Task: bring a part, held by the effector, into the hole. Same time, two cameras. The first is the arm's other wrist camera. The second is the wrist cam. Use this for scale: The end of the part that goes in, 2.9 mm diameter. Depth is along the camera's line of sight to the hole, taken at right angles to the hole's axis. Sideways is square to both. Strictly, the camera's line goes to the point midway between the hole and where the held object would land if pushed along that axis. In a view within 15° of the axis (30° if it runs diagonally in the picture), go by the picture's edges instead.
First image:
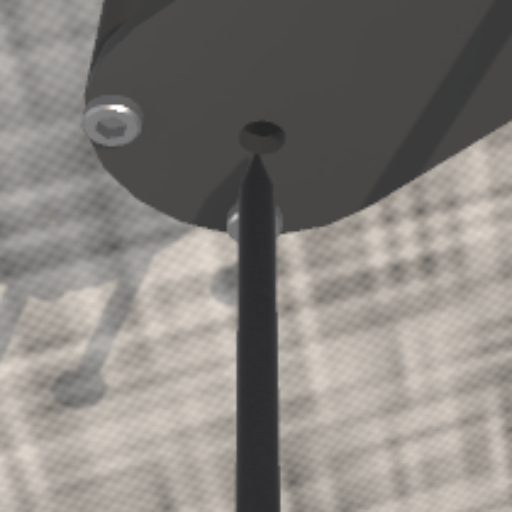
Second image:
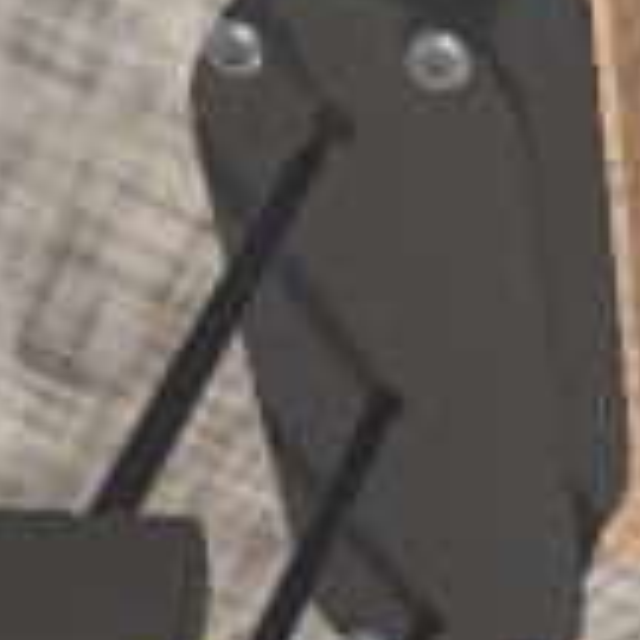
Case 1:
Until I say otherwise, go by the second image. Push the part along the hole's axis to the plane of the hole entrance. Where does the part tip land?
(331, 119)
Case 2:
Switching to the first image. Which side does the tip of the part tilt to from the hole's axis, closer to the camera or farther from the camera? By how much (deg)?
farther, 3°
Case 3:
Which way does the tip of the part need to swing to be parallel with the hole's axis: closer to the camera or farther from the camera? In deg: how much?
closer, 3°
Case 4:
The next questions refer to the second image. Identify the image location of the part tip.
(324, 130)
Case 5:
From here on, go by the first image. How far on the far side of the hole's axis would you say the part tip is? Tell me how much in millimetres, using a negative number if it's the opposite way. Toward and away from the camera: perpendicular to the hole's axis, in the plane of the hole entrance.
0
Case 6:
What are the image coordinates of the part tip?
(256, 155)
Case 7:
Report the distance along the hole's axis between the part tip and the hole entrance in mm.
2 mm
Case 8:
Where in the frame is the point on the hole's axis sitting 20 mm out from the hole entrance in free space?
(246, 331)
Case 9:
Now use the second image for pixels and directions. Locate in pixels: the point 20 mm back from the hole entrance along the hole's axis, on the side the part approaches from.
(234, 285)
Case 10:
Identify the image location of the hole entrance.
(333, 125)
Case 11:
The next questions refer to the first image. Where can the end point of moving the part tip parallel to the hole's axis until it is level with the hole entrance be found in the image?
(257, 141)
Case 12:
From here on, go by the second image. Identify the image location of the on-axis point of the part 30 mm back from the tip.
(167, 413)
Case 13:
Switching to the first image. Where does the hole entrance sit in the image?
(262, 137)
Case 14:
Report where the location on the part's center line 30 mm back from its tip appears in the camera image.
(257, 458)
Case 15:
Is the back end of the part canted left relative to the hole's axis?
no
